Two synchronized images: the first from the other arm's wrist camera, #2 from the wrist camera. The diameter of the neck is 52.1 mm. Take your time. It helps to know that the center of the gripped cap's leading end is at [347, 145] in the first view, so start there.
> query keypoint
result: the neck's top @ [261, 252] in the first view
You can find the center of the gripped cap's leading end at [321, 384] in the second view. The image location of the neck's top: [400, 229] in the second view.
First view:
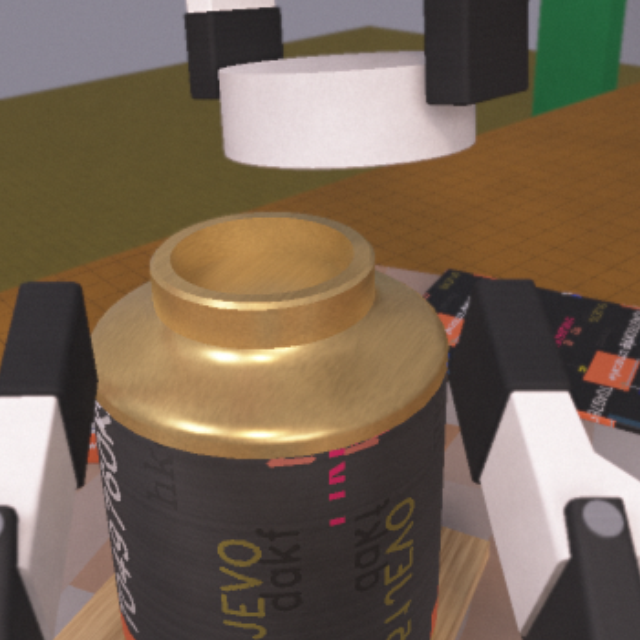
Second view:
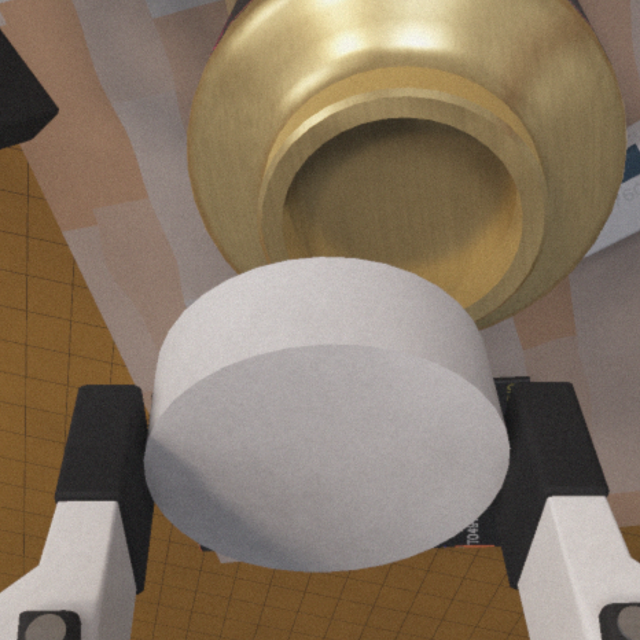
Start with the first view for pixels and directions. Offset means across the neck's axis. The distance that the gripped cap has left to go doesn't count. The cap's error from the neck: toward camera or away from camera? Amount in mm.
Away from camera, 6.2 mm.
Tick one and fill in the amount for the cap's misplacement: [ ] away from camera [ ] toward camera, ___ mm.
Away from camera, 6.2 mm
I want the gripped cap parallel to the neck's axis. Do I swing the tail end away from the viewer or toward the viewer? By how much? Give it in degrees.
Toward, 9°
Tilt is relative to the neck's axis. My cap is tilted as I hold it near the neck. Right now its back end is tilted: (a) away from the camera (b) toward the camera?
a
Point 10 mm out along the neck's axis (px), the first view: [259, 212]
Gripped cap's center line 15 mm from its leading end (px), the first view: [345, 78]
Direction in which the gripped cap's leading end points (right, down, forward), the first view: [0.07, 0.97, 0.23]
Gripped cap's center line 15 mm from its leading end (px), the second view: [325, 454]
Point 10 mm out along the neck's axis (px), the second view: [400, 259]
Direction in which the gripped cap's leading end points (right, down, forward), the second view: [-0.02, -0.67, 0.74]
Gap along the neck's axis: 0.0232 m
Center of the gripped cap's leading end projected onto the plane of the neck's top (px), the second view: [330, 304]
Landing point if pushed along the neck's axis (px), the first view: [348, 239]
